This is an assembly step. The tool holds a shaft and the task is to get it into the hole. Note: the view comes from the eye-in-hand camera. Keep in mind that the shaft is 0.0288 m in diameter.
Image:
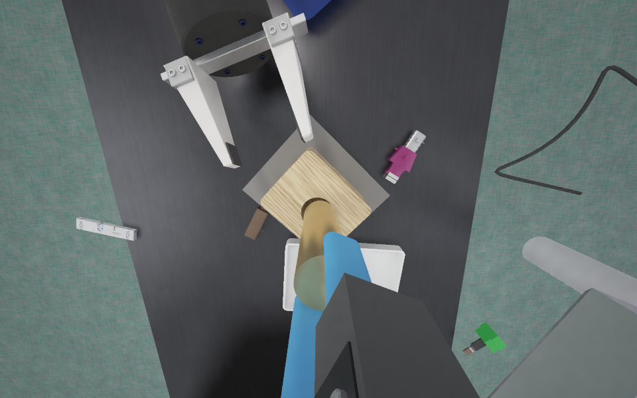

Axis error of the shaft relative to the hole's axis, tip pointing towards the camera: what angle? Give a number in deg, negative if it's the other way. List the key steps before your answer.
If it were straight, the shaft would be seen about 20° from end-on
It's seen about 17° from end-on
Its rear end leans 20 - 17 = 3° nearer to the camera, so its tip points further from the camera
Final answer: -3
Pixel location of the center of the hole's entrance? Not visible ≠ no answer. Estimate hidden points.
(317, 213)
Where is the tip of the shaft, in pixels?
(319, 216)
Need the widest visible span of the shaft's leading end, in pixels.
32
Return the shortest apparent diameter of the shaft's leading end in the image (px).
30
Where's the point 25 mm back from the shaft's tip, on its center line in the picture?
(320, 225)
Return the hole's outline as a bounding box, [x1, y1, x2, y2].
[301, 197, 333, 228]
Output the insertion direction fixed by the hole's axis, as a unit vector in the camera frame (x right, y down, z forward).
[-0.01, -0.28, 0.96]
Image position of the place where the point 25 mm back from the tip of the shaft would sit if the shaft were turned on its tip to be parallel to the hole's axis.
(320, 226)
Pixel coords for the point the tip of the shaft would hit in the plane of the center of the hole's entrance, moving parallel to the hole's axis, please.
(319, 213)
